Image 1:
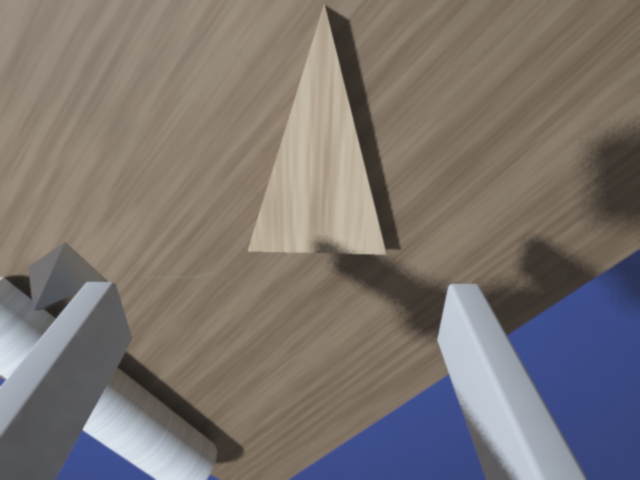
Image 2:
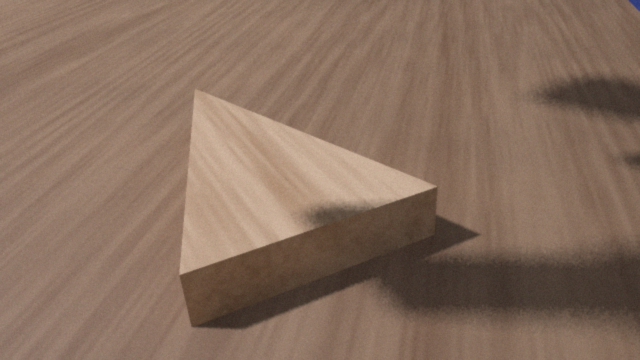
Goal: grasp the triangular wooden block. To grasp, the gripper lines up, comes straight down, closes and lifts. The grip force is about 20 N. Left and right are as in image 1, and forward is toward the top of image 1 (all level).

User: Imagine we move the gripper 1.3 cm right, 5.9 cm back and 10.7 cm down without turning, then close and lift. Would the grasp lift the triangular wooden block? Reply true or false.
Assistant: false
